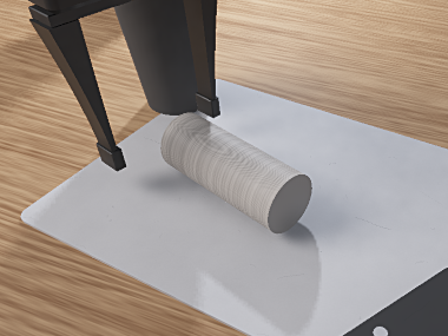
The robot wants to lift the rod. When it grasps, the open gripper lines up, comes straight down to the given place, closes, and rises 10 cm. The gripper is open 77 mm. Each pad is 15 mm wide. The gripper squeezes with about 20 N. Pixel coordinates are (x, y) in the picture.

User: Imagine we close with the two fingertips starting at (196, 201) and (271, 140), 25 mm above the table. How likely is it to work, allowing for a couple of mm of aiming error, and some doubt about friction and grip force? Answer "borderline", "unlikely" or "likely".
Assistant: borderline
